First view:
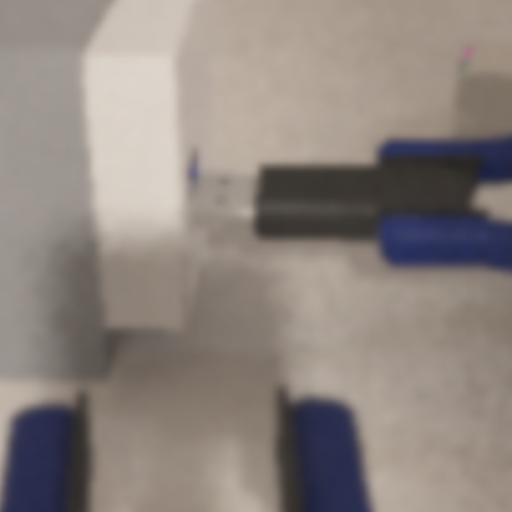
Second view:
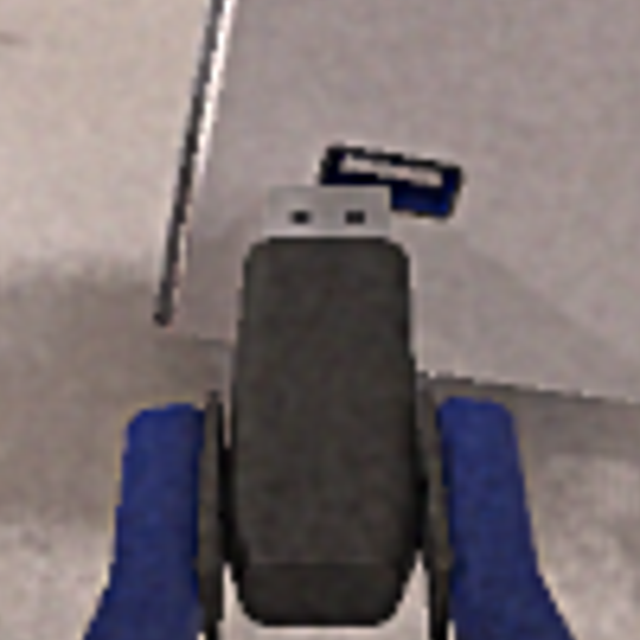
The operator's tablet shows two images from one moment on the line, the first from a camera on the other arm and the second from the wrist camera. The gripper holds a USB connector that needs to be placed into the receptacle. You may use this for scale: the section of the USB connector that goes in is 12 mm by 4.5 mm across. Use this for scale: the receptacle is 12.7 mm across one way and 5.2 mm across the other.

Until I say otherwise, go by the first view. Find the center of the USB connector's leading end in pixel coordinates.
[193, 200]
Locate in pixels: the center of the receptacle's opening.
[193, 172]
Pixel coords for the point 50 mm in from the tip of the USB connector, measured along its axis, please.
[463, 205]
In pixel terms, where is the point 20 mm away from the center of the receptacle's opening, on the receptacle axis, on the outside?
[298, 173]
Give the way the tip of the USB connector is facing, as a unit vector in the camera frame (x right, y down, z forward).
[-0.99, -0.03, 0.10]
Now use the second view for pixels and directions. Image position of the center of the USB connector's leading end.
[329, 204]
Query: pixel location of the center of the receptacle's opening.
[389, 182]
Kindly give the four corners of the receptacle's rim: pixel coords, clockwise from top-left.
[331, 149], [458, 171], [445, 214], [321, 194]
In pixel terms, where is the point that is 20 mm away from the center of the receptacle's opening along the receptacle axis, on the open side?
[399, 306]
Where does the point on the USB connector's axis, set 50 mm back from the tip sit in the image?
[319, 581]
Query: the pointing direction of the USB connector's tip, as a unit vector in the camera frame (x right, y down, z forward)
[-0.02, -0.59, 0.80]
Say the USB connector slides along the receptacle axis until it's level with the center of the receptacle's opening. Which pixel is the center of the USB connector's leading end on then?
[329, 201]
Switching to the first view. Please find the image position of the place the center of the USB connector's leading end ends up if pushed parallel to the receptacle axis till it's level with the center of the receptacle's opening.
[190, 199]
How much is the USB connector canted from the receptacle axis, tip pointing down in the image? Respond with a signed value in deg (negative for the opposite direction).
0
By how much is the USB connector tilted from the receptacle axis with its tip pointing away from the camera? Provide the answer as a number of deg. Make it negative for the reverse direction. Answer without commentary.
2
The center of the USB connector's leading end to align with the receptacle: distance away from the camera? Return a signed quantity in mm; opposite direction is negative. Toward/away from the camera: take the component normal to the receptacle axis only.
3.6
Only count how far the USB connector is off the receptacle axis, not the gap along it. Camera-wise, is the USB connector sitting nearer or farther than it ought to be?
nearer
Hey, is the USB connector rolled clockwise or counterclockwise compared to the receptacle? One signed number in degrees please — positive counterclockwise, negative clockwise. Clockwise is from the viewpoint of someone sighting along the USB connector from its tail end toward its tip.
12
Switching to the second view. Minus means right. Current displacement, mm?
6.1 mm
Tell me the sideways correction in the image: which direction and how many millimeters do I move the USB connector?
Right, 6.1 mm
